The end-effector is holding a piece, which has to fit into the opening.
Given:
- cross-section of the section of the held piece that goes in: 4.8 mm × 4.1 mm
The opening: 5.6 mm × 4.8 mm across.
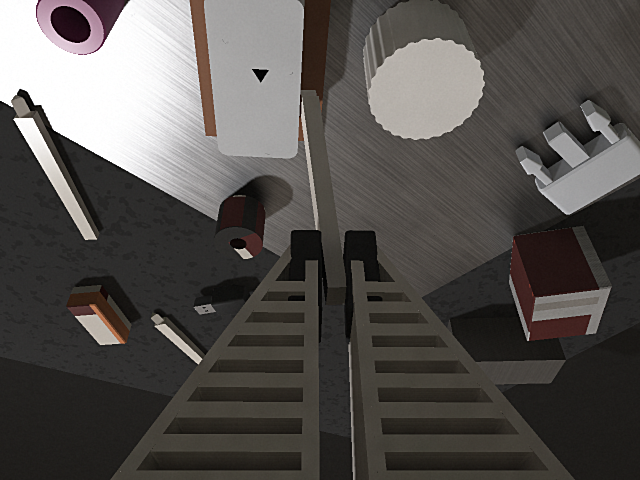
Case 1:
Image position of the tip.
[307, 93]
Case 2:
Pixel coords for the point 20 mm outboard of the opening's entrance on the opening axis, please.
[255, 110]
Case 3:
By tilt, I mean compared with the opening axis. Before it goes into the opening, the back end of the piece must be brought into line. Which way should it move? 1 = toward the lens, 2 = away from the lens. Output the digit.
2
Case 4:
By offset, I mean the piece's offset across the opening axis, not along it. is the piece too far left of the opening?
no
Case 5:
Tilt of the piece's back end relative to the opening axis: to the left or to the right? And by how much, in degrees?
right, 5 degrees
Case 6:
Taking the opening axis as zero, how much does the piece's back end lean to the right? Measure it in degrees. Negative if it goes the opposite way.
+5
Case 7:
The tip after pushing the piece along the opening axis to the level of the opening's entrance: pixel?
[308, 81]
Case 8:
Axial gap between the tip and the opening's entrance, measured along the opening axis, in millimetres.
6.7 mm
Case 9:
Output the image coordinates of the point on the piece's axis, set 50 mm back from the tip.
[322, 200]
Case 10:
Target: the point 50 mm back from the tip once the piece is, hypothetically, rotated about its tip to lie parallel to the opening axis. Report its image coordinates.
[305, 204]
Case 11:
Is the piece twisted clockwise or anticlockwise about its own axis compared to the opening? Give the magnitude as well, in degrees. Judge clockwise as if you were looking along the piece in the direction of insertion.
0 degrees
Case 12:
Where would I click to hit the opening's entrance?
[260, 73]
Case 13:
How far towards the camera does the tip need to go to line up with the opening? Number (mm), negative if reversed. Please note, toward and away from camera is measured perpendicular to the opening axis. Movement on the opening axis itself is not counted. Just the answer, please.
+0.9
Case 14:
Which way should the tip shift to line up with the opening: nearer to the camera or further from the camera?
nearer
